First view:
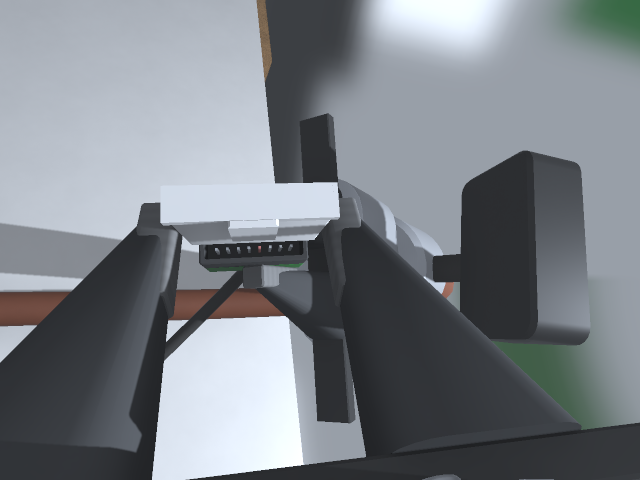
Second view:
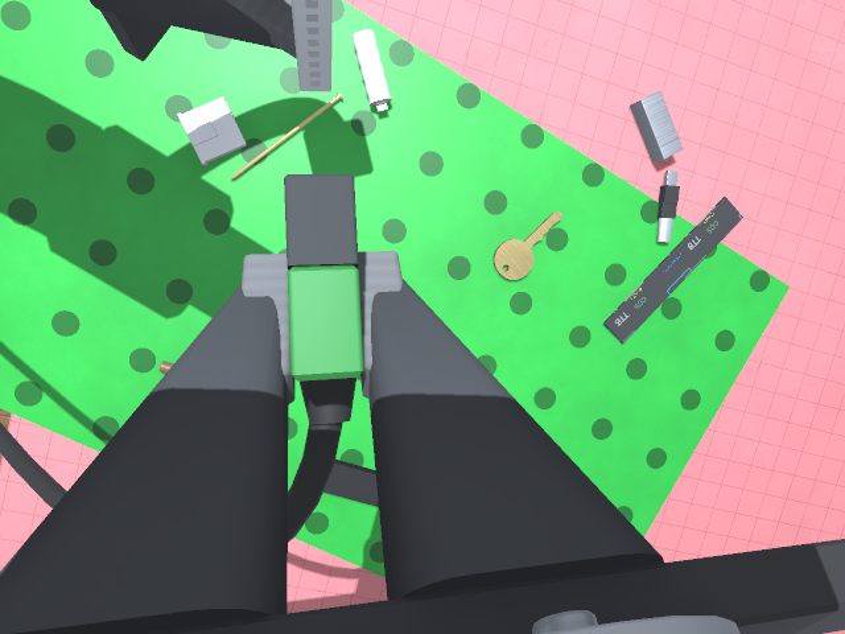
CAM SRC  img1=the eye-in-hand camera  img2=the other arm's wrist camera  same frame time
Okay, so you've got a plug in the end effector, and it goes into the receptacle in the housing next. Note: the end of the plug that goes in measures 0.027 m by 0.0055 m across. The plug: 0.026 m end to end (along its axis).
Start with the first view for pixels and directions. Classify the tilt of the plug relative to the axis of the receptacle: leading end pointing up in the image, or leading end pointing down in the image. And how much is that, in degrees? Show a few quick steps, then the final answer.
Leading end at [253, 230]
20 mm back along its center line: [252, 210]
If it were straight, that would be at [252, 210]
The difference has a component of 0.0 px down in the image
At about 5.55 px/mm, that's 0.0 / 5.55 = 0.0 mm
Its back end leans asin(0.0 / 20) = 0° that way
Answer: 0°
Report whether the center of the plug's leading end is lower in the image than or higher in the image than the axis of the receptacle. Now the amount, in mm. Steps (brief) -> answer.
Leading end at [253, 230], receptacle at [254, 246]
Gap along the axis ≈ 25.4 mm
Pushed straight in, it lands at [254, 246]
Its miss has a component of 0.0 px up in the image
Scale that way ≈ 3.55 px/mm
Offset = 0.0 / 3.55 = 0.0 mm
Answer: 0.0 mm
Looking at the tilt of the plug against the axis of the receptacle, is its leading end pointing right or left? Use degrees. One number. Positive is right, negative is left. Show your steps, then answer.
Leading end at [253, 230]
20 mm back along its center line: [252, 210]
If it were straight, that would be at [252, 210]
The difference has a component of 0.0 px left
At about 5.76 px/mm, that's 0.0 / 5.76 = 0.0 mm
Its back end leans asin(0.0 / 20) = 0° that way
Answer: 0
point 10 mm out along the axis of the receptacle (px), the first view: [254, 241]
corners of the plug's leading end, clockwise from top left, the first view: [190, 220], [313, 216], [314, 240], [190, 245]
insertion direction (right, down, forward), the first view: [-0.15, 0.17, 0.97]
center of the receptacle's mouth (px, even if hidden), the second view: [320, 209]
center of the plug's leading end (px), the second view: [313, 48]
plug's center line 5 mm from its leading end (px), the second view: [312, 18]
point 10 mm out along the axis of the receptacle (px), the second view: [317, 144]
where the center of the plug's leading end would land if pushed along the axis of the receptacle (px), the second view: [320, 209]
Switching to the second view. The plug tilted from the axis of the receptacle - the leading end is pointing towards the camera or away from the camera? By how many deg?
0°
